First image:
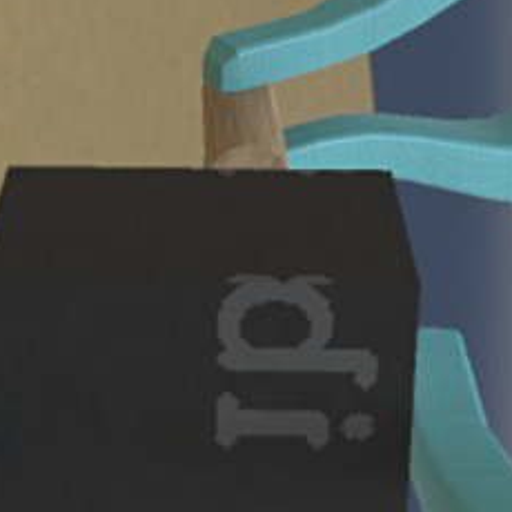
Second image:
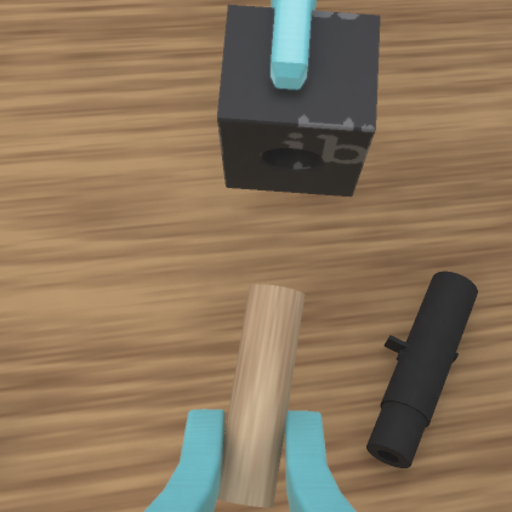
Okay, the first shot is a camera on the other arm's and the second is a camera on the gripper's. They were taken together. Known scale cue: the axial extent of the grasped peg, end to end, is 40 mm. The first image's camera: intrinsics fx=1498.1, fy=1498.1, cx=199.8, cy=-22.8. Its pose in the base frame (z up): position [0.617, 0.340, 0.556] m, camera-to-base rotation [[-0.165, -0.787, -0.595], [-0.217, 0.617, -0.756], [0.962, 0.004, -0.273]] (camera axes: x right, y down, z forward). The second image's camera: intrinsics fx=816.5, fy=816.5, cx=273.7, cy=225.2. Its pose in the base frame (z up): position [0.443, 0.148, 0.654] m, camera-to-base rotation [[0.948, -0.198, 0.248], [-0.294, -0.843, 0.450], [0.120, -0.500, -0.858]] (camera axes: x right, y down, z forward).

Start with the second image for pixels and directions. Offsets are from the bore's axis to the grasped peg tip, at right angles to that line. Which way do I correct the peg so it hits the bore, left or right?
right
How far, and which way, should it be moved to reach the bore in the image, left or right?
1.1 mm right
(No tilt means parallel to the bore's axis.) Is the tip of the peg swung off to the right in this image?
Yes.
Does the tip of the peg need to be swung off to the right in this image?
No.
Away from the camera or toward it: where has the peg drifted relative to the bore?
Toward it
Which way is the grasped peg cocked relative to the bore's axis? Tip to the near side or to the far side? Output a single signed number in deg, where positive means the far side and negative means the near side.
-1
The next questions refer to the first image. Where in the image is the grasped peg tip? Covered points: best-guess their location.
(249, 186)
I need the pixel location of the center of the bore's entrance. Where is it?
(211, 293)
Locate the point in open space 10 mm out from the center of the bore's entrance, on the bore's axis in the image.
(212, 249)
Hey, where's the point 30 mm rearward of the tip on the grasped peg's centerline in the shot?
(239, 112)
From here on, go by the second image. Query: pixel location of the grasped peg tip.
(277, 291)
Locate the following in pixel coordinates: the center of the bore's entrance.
(291, 160)
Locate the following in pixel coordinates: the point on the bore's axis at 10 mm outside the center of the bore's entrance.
(288, 205)
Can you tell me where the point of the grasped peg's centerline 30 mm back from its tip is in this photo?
(252, 447)
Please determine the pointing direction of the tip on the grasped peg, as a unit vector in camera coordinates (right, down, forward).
[0.16, -0.96, 0.25]
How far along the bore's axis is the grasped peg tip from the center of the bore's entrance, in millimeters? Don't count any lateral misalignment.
29.1 mm
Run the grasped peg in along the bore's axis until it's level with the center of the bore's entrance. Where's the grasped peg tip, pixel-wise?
(286, 152)
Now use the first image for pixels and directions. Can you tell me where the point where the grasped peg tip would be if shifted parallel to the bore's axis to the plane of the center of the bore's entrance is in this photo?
(254, 303)
